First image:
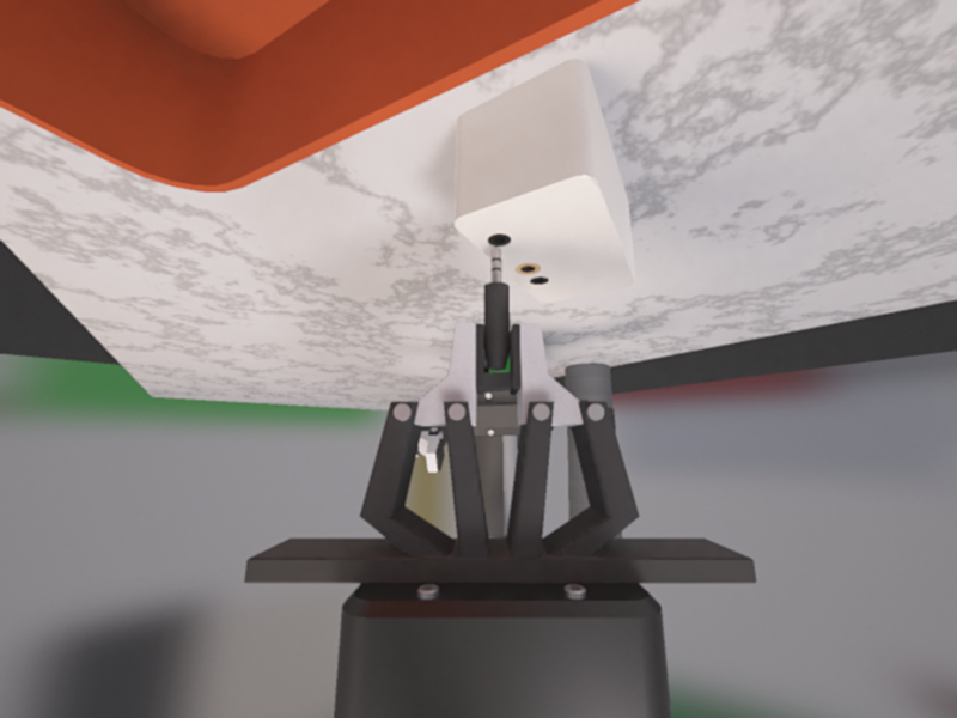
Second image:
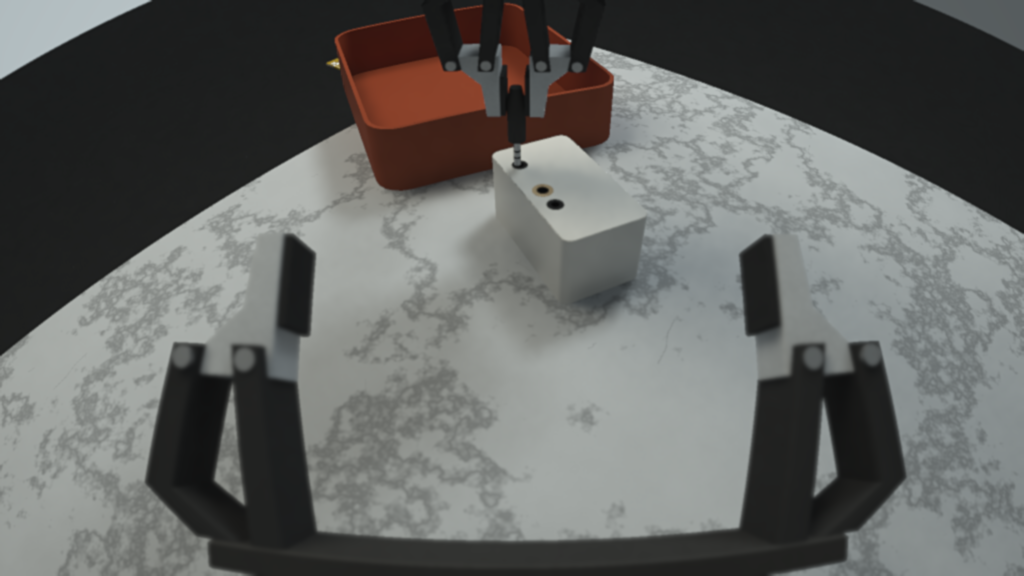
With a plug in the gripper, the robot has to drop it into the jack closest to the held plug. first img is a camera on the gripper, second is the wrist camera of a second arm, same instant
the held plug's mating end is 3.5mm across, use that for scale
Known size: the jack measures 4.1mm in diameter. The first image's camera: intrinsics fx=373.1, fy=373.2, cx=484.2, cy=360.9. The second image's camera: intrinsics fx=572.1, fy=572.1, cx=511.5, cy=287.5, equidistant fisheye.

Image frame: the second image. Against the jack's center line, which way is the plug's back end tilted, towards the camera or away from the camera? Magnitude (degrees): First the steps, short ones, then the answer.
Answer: If it were straight, the plug would be seen about 57° from end-on
It's seen about 57° from end-on
Its back end leans 57 - 57 = 0°
Answer: 0°
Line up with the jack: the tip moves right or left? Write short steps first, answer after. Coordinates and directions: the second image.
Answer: Tip at [517, 164], jack at [519, 164]
Gap along the axis ≈ 1.8 mm
Pushed straight in, it lands at [517, 167]
Its miss has a component of 2.4 px left
Scale that way ≈ 2.05 px/mm
Offset = 2.4 / 2.05 = 1.2 mm
Answer: right
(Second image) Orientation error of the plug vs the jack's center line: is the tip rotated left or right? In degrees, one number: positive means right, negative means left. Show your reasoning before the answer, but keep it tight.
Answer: Tip at [517, 164]
30 mm back along its center line: [516, 109]
If it were straight, that would be at [516, 109]
The difference has a component of 0.1 px right
At about 2.2 px/mm, that's 0.1 / 2.2 = 0.0 mm
Its back end leans asin(0.0 / 30) = 0° that way
Answer: 0
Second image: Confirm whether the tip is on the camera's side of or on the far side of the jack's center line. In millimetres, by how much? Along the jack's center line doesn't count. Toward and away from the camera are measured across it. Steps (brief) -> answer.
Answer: The second image: tip at [517, 164], jack at [519, 164]
The first image: tip at [496, 248], jack at [499, 240]
Let g be the gap along the axis, d the offset away from the second image's camera, and s the offset to the right in the second image
s ≈ -1.2 mm
In the second image it looks 0.2 mm out along the axis: 0.84 g + 0.55 d = 0.2
In the first image it looks 2.8 mm out along the axis: 0.86 g - 0.51 d - 0.02 s = 2.8
Solving: g = 1.8 mm, d = -2.4 mm
Answer: camera's side, 2.4 mm
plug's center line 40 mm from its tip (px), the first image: [497, 363]
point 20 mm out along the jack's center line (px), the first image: [499, 296]
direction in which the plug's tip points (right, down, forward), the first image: [0.00, -0.97, 0.23]
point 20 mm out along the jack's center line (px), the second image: [519, 129]
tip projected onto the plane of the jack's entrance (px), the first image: [496, 244]
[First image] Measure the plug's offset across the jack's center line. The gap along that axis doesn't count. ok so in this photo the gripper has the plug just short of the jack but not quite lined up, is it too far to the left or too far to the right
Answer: too far to the left
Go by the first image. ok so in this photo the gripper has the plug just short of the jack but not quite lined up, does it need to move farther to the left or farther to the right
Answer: farther to the right
